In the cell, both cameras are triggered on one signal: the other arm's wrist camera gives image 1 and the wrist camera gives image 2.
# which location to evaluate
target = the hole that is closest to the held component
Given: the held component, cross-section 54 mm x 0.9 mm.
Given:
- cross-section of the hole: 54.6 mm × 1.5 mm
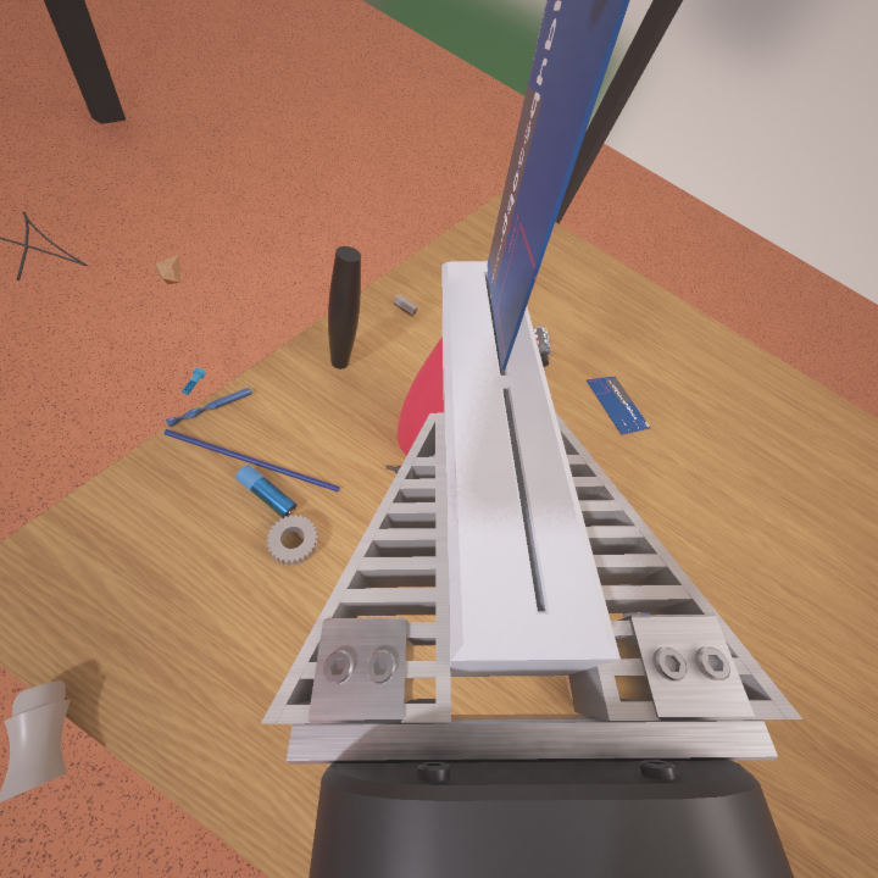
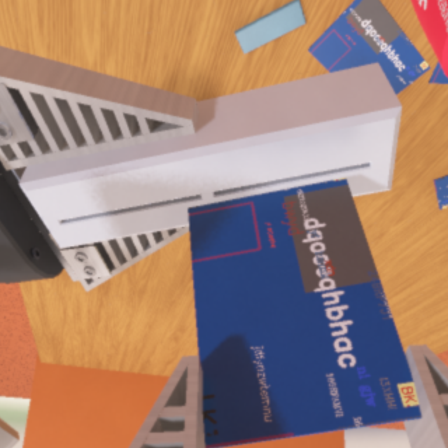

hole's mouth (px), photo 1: (493, 315)
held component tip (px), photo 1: (494, 310)
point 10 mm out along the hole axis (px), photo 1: (497, 285)
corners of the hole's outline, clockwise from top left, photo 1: (484, 271), (488, 271), (505, 372), (500, 372)
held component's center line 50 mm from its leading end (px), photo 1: (560, 58)
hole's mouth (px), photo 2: (290, 180)
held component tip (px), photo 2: (265, 193)
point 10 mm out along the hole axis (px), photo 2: (293, 196)
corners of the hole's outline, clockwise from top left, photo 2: (216, 191), (368, 163), (367, 167), (217, 195)
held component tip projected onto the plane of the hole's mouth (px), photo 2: (264, 180)
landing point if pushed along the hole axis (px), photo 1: (491, 332)

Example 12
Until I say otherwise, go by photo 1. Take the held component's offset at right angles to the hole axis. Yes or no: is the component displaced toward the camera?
Yes

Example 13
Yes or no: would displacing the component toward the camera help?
No

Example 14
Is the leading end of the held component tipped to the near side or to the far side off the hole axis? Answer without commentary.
near side

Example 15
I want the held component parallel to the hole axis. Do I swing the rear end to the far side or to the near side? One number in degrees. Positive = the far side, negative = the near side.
-4.4

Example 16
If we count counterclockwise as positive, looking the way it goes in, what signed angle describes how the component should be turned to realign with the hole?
1.7°

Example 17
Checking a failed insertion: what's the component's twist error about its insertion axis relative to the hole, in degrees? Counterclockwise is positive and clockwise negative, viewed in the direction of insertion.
-1.7°

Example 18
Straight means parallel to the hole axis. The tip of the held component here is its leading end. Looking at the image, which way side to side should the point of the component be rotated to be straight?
Right

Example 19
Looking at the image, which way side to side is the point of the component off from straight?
Left

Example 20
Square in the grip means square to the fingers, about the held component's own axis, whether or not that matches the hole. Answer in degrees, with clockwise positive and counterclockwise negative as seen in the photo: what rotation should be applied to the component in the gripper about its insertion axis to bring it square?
+5.9°

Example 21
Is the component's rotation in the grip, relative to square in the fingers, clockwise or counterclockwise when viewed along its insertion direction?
Counterclockwise
